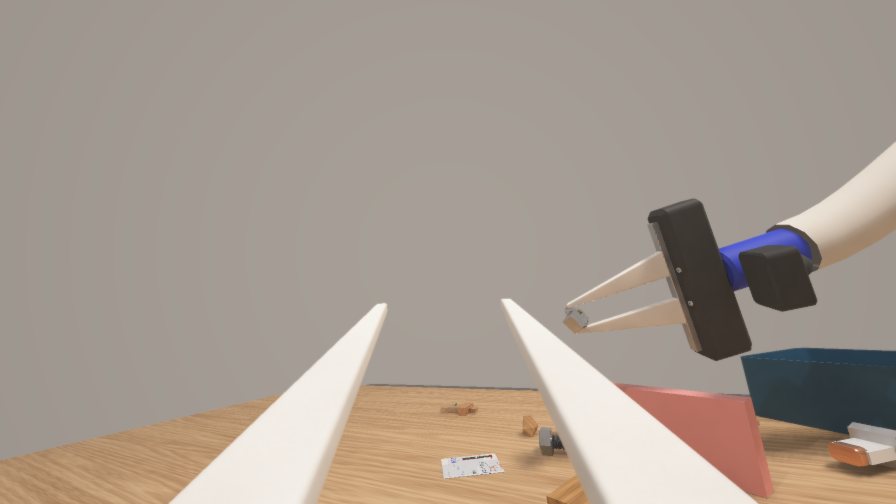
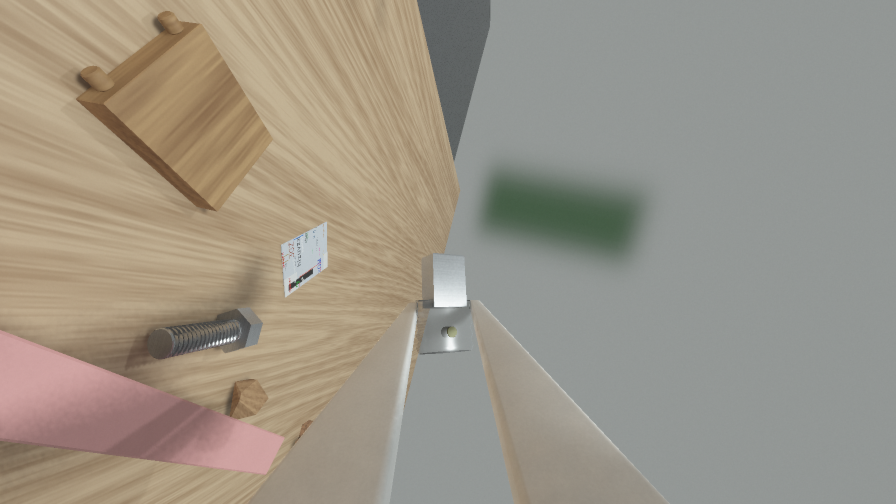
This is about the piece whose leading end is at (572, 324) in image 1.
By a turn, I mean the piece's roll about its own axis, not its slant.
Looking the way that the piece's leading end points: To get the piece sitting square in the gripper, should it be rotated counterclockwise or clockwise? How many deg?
Counterclockwise, 29.4°
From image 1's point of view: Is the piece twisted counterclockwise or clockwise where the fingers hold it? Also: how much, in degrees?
Counterclockwise, 29.4°
